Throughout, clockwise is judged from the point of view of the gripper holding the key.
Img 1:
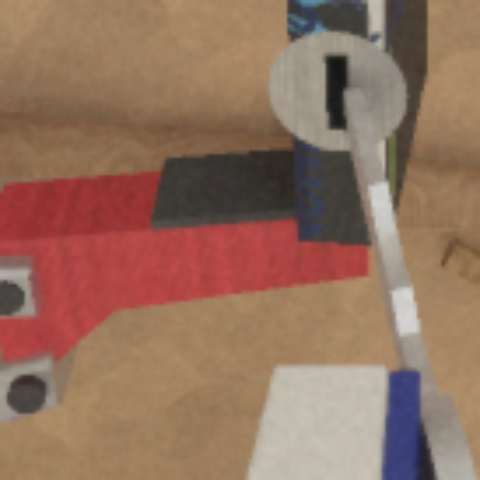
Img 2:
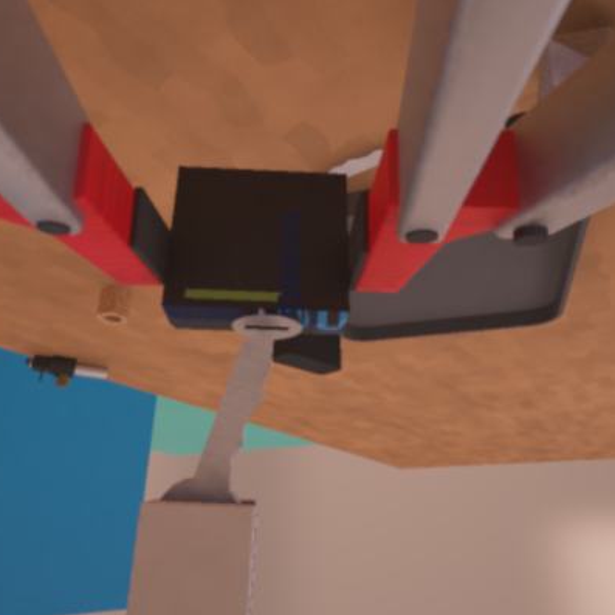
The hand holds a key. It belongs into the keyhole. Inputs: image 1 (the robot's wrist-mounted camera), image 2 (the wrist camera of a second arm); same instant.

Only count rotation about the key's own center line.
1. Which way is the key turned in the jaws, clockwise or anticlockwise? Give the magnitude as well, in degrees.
clockwise, 1.6 degrees
